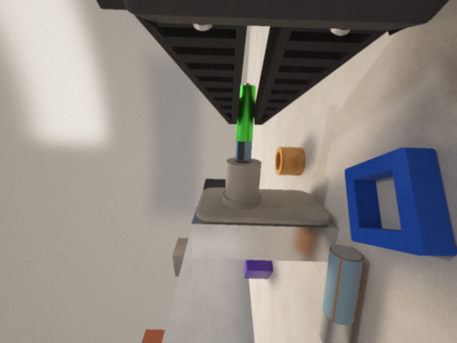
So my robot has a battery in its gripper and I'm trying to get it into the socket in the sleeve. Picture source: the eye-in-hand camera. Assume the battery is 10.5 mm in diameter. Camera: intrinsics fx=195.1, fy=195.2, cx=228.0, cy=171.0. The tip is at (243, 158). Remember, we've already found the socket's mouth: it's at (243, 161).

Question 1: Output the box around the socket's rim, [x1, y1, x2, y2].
[235, 159, 252, 163]
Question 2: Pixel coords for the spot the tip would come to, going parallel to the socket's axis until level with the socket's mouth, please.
(243, 161)
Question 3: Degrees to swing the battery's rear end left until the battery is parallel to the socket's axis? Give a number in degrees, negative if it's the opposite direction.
0
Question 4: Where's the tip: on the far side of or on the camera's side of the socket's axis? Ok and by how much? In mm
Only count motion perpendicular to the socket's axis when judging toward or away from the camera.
Unclear from this view: probably between 4.0 mm to the camera's side and 8.0 mm to the far side. I'd look again from closer, or from another side.
